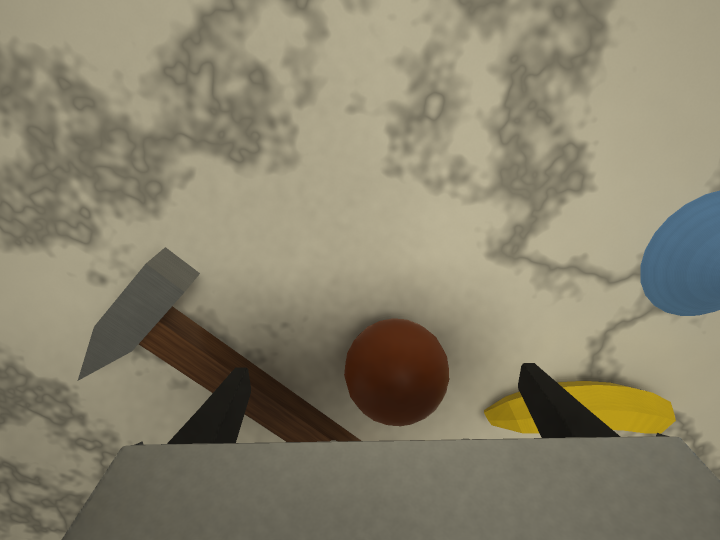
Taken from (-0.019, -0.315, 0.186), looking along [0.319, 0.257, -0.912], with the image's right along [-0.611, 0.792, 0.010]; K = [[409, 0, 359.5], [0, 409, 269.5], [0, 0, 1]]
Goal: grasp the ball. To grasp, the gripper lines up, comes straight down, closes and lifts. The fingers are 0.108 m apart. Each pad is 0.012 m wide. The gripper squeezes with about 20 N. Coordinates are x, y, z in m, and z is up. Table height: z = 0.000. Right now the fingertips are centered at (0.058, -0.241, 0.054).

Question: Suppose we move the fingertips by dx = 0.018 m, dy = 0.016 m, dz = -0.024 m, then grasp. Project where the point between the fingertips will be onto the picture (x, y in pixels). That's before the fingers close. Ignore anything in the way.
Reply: (383, 386)

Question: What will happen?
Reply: It's held firmly, and lifts cleanly.

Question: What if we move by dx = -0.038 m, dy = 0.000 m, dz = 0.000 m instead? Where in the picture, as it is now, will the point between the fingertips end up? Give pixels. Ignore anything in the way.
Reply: (450, 310)

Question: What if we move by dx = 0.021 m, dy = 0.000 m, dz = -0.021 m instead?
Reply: (352, 377)

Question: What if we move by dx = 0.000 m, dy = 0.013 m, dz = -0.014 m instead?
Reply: (405, 370)

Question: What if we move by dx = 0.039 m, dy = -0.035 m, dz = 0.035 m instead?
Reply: (236, 470)

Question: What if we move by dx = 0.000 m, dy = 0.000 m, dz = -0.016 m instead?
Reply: (382, 352)

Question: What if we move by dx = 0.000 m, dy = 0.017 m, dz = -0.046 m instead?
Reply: (405, 335)
